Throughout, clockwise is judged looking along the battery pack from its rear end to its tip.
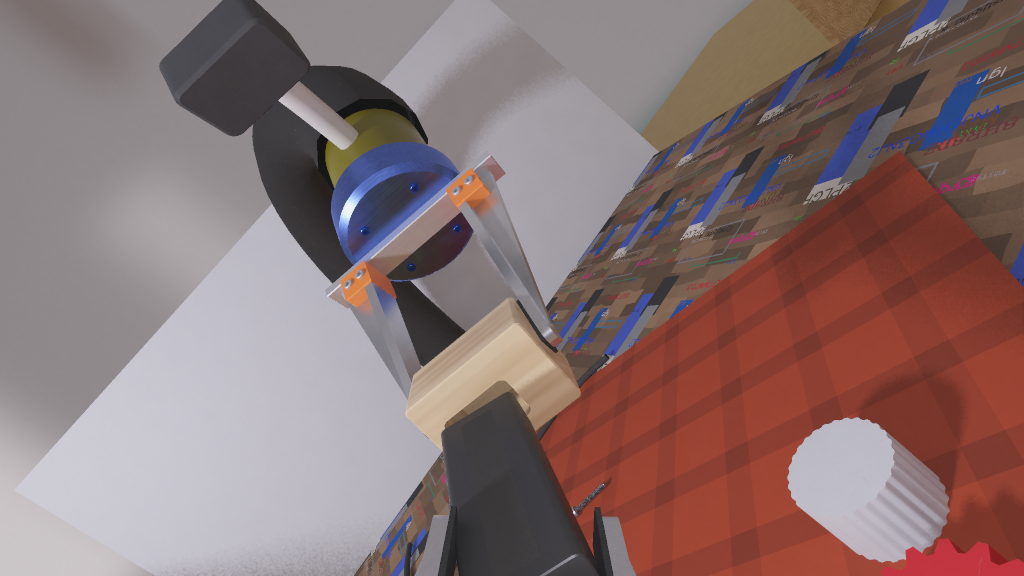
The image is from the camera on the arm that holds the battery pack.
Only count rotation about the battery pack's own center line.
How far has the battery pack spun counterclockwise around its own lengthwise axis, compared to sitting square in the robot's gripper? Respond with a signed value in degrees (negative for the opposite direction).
29
